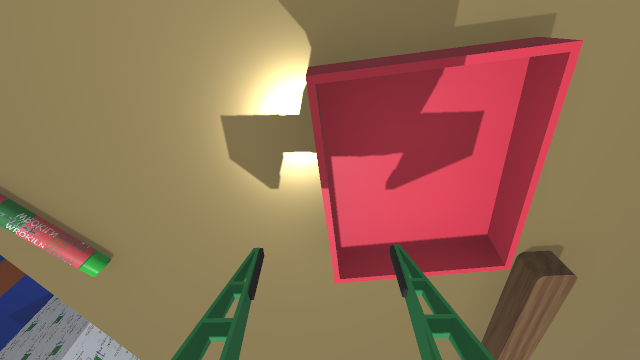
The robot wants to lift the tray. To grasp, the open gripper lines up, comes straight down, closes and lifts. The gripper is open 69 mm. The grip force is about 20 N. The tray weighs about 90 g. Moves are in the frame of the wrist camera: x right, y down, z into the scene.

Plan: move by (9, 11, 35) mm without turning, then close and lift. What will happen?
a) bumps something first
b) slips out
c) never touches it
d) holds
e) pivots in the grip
d

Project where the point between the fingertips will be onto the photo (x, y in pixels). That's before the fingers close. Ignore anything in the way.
(338, 253)

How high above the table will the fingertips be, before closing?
22 mm
